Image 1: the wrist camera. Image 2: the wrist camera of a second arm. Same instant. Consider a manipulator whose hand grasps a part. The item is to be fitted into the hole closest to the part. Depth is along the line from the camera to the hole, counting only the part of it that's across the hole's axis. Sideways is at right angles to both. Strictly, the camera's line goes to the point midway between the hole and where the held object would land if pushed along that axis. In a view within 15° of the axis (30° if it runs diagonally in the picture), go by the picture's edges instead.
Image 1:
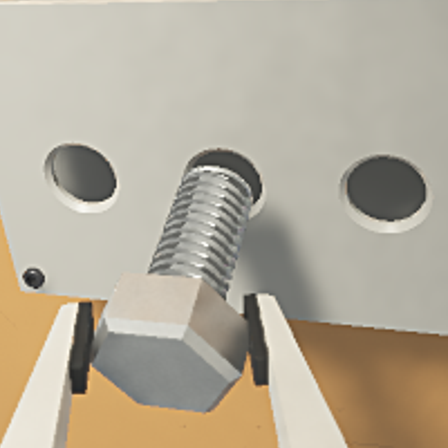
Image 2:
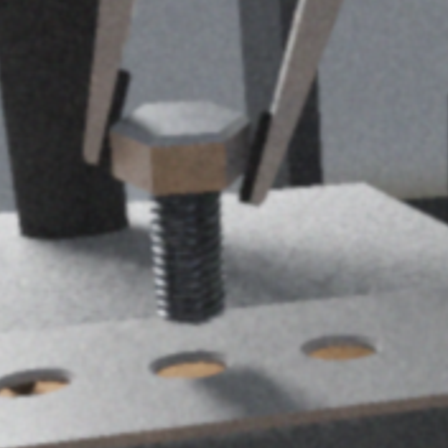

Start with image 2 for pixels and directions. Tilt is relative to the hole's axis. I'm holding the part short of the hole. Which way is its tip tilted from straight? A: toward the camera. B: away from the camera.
B
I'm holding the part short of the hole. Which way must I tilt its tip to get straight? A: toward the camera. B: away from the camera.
A
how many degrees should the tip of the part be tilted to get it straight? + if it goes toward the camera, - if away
+13.2°
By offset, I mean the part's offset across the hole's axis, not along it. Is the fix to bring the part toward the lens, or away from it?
Toward the lens, 5 mm.
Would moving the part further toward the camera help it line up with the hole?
Yes
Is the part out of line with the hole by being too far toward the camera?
No
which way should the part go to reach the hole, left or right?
left
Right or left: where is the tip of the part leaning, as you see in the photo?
left
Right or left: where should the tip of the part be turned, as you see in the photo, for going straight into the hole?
right
